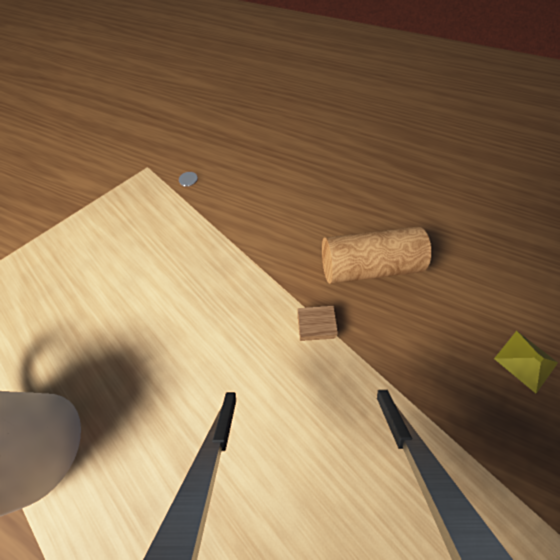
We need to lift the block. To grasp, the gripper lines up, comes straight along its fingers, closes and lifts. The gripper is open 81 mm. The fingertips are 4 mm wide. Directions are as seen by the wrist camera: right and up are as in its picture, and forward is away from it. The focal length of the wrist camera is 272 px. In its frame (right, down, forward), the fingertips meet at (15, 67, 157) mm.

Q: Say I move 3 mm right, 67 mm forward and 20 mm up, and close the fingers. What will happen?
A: It slips out as the fingers close.

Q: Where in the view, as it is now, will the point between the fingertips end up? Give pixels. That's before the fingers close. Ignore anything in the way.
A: (301, 337)
